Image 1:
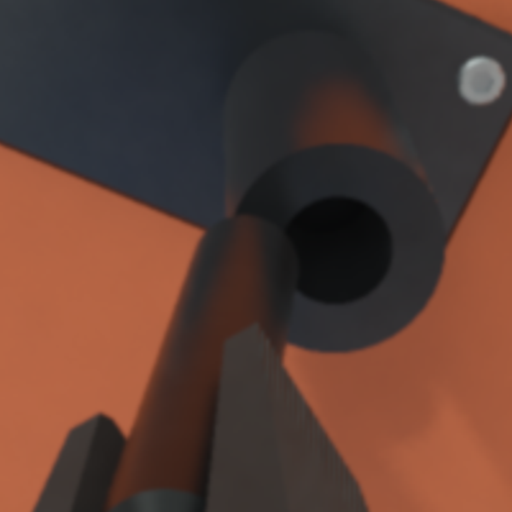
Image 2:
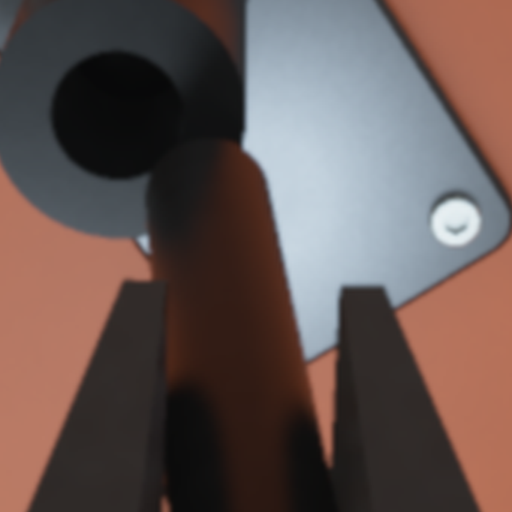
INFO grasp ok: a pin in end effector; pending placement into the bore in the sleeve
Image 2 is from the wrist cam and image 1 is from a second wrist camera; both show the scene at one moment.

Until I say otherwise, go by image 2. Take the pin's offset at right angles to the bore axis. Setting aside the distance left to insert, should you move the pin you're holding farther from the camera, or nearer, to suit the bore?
Nearer

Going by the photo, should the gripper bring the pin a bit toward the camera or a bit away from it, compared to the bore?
A bit toward the camera, 3 mm.

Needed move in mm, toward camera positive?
3 mm

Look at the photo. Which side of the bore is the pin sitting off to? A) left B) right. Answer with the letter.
B

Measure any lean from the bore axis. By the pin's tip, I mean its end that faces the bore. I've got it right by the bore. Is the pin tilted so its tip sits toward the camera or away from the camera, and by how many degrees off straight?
Tip toward the camera, 3°

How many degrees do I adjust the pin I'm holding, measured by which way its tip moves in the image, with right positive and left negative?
5°
